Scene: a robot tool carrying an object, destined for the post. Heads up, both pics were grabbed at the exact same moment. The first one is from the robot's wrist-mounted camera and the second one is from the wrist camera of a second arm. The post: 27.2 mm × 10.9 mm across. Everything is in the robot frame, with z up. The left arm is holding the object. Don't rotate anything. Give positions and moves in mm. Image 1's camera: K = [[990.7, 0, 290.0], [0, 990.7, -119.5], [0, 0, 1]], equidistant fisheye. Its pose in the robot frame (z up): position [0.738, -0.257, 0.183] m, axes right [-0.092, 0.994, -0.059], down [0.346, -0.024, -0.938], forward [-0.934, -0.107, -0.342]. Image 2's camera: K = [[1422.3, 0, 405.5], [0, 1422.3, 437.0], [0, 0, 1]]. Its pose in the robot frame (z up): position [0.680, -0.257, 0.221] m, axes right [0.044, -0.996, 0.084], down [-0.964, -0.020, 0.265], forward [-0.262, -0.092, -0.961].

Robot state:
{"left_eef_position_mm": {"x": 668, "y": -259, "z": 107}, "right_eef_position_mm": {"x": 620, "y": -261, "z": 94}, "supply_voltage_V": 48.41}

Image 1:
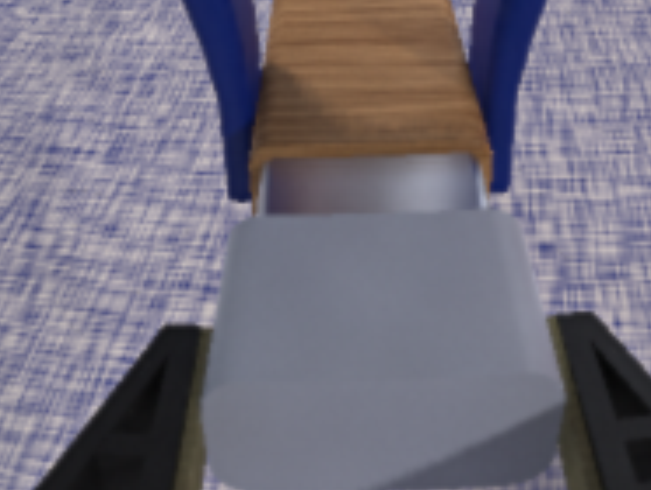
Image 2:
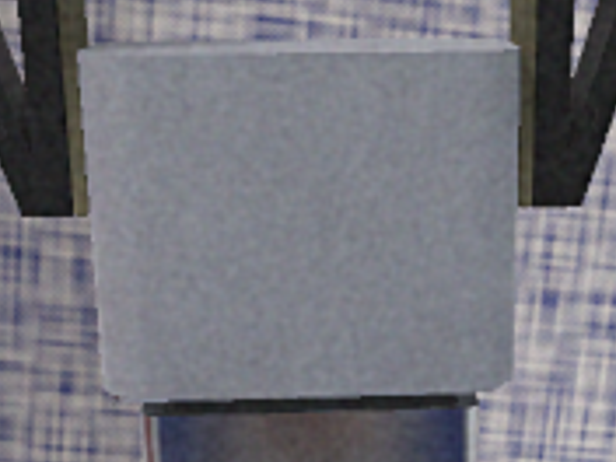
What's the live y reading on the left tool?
-259 mm
